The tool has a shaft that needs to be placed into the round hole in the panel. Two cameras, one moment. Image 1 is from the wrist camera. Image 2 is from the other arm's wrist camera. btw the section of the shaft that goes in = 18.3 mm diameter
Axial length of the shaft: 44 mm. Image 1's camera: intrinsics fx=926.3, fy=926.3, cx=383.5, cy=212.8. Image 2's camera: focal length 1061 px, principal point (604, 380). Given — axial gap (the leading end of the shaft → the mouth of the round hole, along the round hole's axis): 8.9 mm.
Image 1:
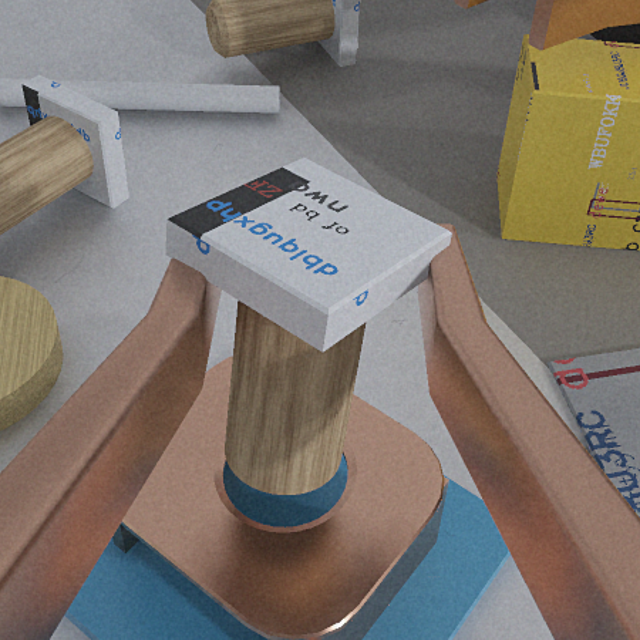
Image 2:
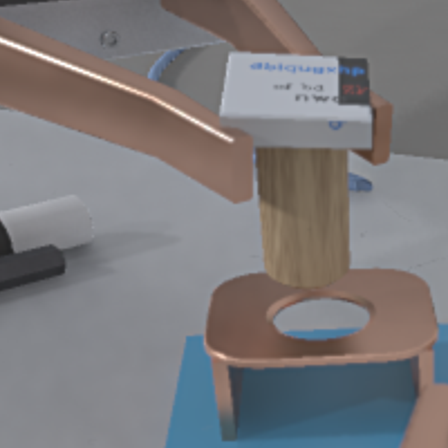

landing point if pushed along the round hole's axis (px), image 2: (310, 306)
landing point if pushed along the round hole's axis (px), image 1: (282, 491)
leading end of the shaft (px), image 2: (307, 270)

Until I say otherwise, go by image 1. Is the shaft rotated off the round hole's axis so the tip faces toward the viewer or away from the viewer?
toward
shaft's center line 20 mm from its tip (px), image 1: (295, 361)
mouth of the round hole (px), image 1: (285, 468)

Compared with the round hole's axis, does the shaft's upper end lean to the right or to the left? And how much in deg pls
5 deg right

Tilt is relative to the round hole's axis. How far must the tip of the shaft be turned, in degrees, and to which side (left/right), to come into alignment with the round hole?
5 degrees, right
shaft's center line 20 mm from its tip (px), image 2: (303, 191)
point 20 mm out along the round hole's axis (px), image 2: (315, 230)
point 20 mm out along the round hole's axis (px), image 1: (286, 391)

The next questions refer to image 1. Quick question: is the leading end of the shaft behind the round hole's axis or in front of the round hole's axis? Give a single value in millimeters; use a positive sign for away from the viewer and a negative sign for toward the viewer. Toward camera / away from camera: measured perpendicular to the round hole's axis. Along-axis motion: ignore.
-4.4

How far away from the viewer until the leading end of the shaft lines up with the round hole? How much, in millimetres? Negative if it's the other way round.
4.4
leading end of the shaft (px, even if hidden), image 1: (282, 458)
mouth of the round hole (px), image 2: (321, 313)
